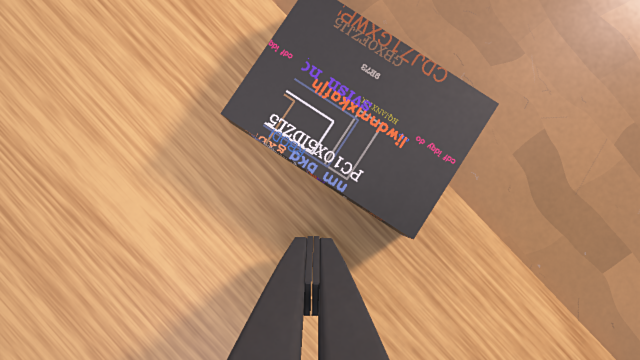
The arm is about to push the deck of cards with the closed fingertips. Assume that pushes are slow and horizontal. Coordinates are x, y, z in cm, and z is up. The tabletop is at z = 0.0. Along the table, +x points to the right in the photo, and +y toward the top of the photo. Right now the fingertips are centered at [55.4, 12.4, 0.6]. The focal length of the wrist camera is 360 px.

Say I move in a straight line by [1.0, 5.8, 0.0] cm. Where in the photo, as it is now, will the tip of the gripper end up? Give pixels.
[339, 101]

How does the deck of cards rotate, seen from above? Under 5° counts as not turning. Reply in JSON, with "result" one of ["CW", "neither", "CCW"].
{"result": "CW"}

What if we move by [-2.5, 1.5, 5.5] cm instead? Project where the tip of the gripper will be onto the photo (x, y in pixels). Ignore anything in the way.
[203, 216]

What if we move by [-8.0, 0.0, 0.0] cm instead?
[101, 250]

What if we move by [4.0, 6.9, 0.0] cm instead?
[413, 75]
